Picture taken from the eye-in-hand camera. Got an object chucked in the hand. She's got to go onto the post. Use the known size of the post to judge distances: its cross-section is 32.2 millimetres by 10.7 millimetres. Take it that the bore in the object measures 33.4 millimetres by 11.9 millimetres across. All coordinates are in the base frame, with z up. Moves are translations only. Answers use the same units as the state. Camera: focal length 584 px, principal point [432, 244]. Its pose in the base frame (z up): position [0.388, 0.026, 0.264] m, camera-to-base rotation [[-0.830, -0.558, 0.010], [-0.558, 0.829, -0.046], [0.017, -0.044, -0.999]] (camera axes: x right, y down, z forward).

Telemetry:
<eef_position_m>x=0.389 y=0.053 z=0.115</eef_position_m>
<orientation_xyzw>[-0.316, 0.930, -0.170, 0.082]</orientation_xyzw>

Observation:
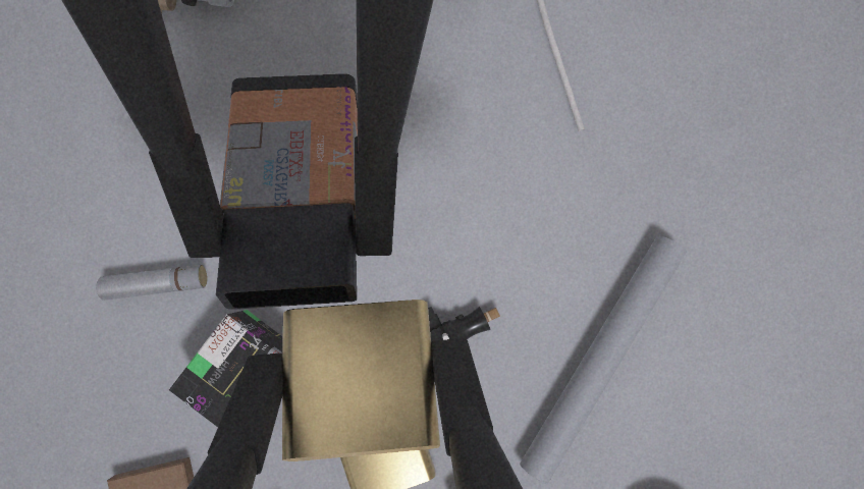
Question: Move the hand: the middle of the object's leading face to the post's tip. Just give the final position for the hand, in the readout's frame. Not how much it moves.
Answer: x=0.404 y=0.058 z=0.124
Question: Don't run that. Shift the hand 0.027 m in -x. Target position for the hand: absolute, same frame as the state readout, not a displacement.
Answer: x=0.362 y=0.053 z=0.115
